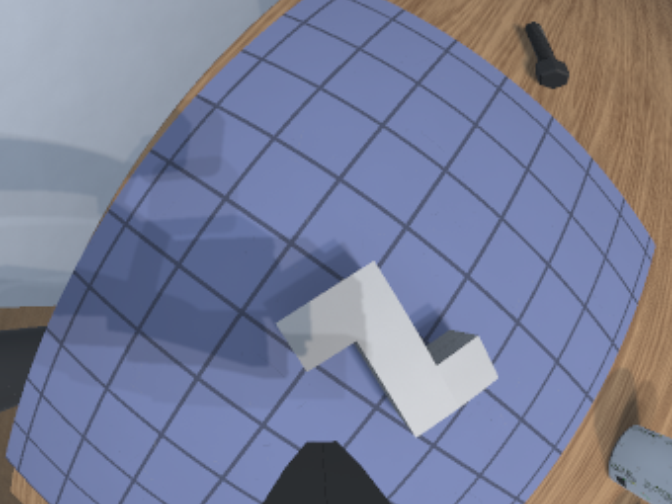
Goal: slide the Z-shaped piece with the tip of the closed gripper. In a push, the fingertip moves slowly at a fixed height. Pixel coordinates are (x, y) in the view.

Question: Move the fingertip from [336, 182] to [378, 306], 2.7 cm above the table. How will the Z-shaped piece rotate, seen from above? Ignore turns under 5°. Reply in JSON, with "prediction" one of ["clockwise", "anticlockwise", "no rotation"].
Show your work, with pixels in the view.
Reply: In the view, it goes mostly down.
The center of mass is at [389, 348]. Projected to the push's height, it's at [393, 351].
The push's line passes through the center of mass.
Pushing down, through the center of mass, slides it with almost no turn.
Answer: {"prediction": "no rotation"}
